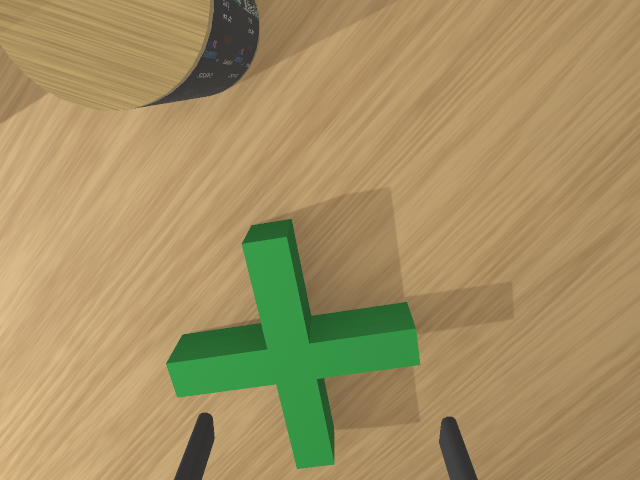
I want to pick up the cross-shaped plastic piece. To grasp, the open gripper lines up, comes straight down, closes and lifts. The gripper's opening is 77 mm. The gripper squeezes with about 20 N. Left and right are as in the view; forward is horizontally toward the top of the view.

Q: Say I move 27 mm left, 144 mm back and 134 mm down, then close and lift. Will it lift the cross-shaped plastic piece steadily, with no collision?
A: No.
